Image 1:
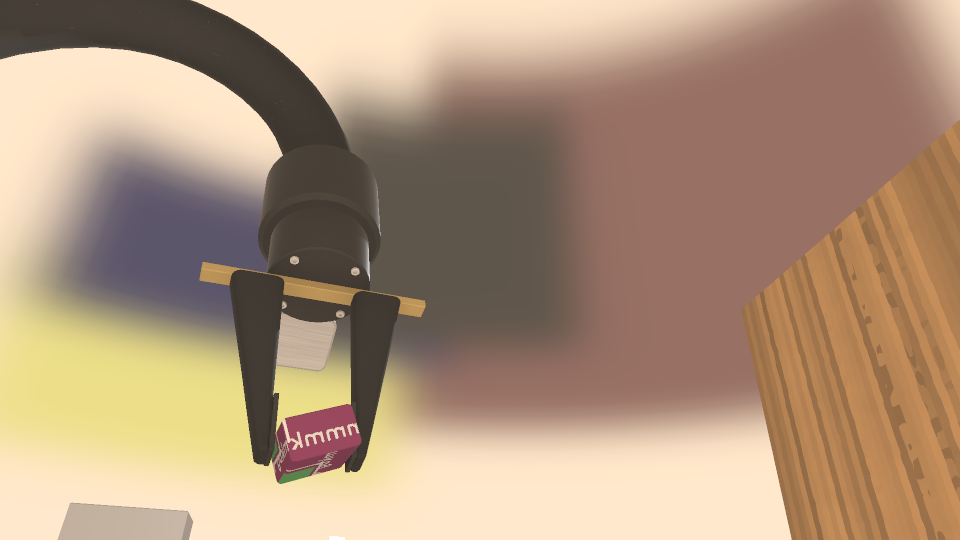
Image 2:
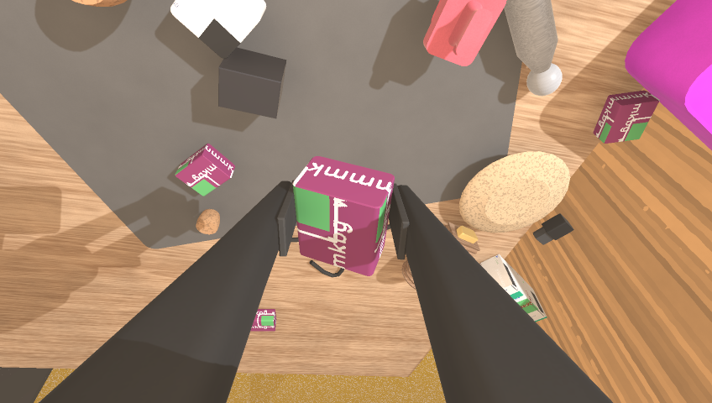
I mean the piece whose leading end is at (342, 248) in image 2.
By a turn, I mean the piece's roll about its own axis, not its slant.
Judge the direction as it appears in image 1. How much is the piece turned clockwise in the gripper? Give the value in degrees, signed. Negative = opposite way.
-20
